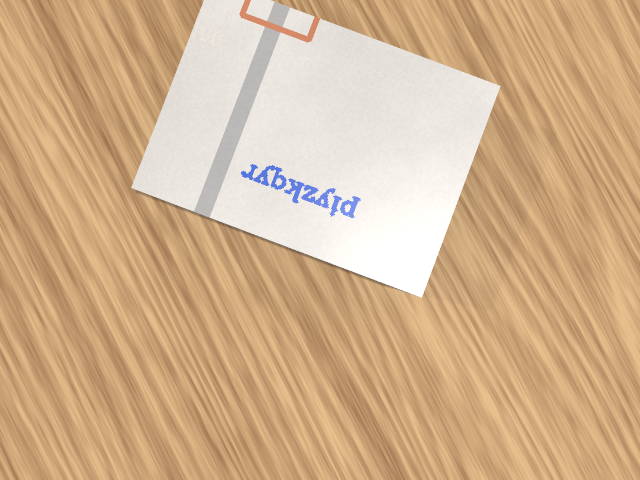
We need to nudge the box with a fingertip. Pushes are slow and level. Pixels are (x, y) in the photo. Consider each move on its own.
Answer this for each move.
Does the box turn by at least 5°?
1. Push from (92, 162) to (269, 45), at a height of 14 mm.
Yes
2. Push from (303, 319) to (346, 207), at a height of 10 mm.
Yes
